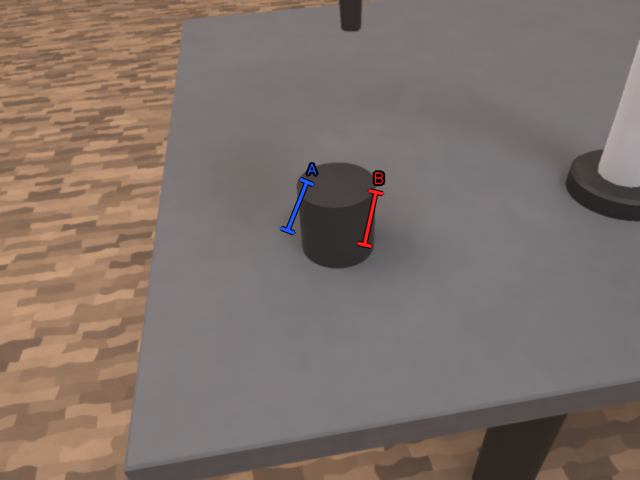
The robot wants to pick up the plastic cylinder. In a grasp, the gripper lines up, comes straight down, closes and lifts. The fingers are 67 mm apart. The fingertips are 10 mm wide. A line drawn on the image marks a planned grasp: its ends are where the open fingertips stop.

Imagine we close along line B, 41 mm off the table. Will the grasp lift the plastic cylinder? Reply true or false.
false
